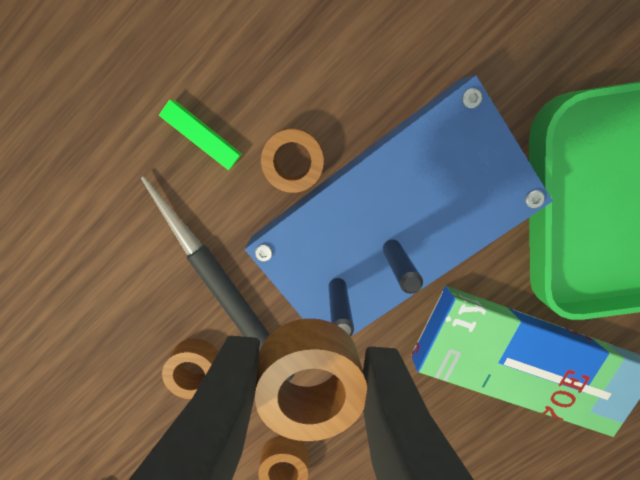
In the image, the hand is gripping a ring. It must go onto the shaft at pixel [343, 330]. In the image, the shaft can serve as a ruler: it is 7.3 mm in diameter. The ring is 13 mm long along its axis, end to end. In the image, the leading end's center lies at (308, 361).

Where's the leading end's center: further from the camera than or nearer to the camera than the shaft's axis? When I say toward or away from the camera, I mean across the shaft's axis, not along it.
Nearer
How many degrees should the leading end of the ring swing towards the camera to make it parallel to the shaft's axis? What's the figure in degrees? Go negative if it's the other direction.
-4
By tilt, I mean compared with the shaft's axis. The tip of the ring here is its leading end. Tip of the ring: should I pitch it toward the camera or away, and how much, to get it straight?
Away, 4°
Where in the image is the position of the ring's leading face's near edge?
(305, 317)
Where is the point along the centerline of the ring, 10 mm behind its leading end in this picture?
(310, 389)
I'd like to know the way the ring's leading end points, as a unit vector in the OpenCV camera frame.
[-0.08, -0.35, 0.93]
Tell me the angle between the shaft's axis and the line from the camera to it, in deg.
28°
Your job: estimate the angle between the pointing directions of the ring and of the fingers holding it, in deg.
6°
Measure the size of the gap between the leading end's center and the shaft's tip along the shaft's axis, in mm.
32.0 mm
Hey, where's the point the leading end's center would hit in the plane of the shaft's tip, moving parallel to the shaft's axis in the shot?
(310, 305)
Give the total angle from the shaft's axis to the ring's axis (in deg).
6°
